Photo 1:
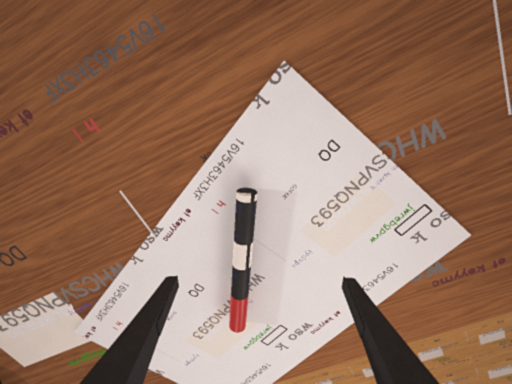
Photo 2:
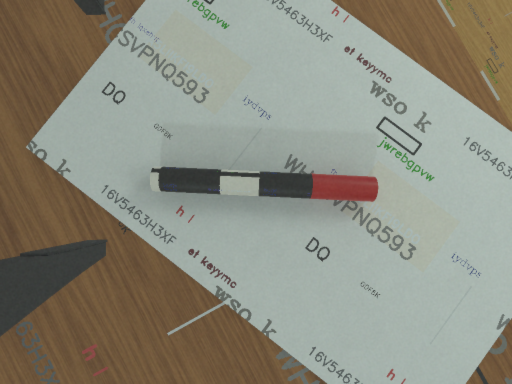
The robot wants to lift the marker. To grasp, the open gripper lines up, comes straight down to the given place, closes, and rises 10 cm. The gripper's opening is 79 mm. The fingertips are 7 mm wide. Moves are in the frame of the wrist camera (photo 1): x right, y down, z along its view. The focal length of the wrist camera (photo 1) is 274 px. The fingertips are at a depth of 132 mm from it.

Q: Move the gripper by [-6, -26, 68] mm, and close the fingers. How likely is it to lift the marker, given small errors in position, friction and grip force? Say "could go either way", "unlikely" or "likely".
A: unlikely

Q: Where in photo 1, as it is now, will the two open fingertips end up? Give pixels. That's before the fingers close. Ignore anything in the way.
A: [196, 215] and [304, 216]

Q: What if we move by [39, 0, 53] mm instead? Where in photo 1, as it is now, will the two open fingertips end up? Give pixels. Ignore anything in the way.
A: [257, 255] and [374, 256]

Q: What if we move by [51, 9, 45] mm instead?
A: [276, 272] and [398, 273]

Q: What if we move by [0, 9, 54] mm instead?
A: [201, 267] and [316, 268]

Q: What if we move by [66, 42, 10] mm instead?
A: [309, 354] and [462, 356]
